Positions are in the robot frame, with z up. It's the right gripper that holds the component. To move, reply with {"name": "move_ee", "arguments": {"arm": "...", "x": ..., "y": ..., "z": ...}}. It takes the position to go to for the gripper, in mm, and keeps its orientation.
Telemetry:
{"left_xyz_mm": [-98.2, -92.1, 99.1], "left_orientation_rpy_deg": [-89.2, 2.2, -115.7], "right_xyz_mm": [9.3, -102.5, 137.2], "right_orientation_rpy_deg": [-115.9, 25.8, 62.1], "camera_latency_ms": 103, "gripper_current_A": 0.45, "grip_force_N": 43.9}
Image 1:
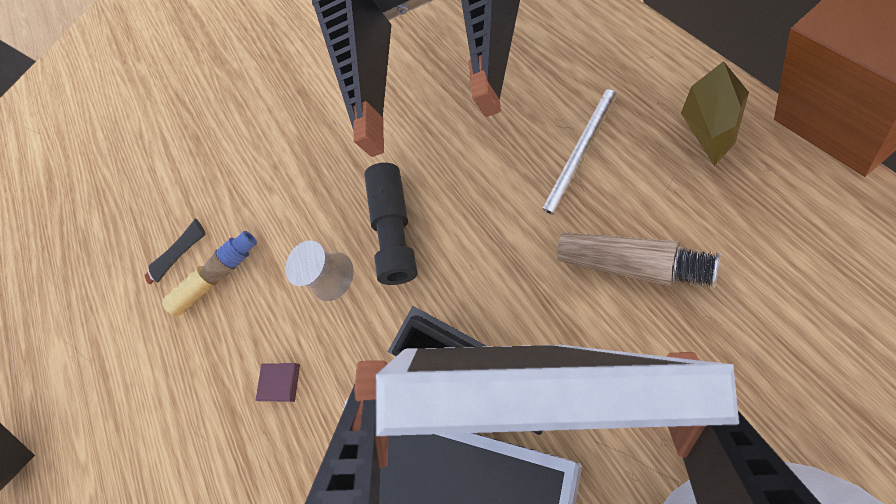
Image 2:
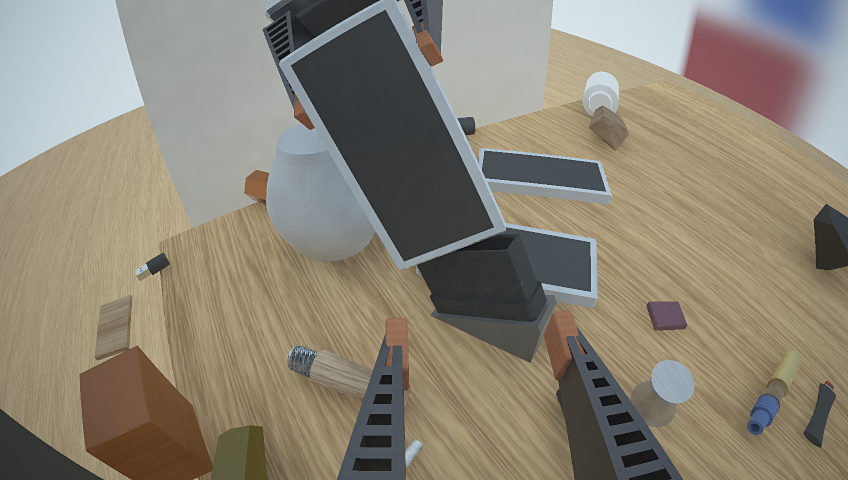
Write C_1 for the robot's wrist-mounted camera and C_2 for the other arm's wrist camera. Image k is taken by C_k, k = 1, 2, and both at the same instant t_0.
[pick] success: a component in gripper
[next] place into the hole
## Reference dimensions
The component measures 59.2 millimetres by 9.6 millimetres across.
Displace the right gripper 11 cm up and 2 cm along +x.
{"name": "move_ee", "arguments": {"arm": "right", "x": 29.3, "y": -102.5, "z": 247.2}}
